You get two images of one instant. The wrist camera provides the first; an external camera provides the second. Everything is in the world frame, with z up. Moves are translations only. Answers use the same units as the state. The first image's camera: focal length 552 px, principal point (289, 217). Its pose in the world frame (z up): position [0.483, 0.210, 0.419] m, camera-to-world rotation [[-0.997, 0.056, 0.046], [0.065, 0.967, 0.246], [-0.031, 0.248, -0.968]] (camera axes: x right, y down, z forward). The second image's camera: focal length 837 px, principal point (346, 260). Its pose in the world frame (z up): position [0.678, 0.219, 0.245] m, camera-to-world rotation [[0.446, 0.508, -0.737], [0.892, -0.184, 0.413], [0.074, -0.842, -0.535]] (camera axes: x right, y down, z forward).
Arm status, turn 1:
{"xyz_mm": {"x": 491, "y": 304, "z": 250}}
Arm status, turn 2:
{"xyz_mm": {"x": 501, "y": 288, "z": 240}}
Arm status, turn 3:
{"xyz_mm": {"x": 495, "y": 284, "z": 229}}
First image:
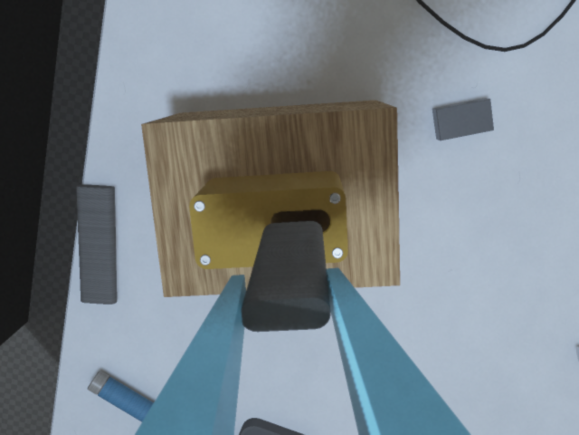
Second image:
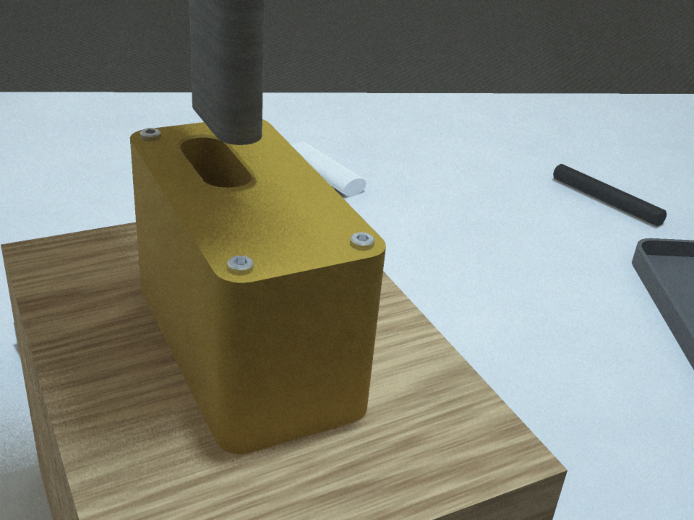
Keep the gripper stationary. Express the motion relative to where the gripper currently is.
{"x": 0, "y": 0, "z": 0}

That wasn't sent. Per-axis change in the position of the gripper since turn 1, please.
{"x": 4, "y": -20, "z": -21}

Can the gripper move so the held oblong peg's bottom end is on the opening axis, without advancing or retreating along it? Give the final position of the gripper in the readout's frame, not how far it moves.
{"x": 491, "y": 282, "z": 229}
